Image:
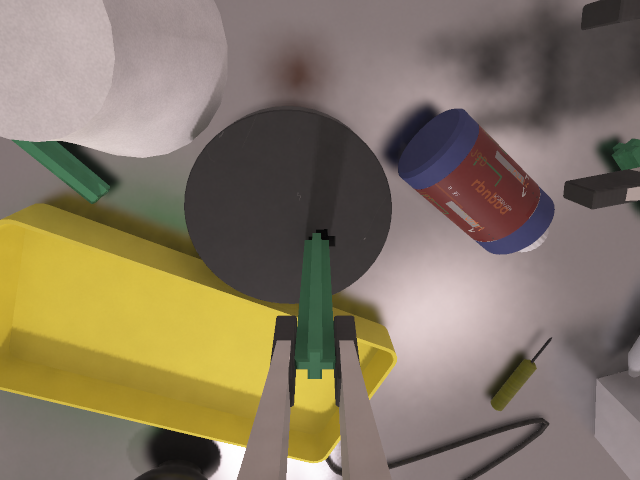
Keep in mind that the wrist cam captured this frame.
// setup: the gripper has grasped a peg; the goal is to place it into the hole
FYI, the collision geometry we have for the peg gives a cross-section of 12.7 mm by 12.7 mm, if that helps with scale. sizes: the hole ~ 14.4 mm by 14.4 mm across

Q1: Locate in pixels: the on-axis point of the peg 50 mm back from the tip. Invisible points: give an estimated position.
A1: (315, 298)
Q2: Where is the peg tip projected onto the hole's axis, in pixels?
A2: (322, 242)
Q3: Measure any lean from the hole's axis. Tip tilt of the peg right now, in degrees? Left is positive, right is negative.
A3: -3°
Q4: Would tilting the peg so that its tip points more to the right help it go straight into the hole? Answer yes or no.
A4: no
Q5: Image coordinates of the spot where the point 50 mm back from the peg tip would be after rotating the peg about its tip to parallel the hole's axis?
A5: (322, 296)
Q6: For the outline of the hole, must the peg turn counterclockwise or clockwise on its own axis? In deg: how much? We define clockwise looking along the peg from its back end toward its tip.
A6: counterclockwise, 1°
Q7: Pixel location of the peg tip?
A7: (316, 243)
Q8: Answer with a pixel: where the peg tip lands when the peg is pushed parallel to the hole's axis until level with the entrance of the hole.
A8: (316, 241)
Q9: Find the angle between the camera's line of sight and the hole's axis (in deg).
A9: 26°
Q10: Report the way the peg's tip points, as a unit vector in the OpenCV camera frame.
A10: [-0.01, -0.44, 0.90]
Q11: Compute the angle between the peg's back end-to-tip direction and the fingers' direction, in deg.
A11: 8°
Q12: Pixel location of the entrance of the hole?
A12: (322, 241)
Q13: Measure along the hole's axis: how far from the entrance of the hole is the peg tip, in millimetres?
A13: 1.5 mm
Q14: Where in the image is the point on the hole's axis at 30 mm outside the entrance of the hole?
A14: (326, 269)
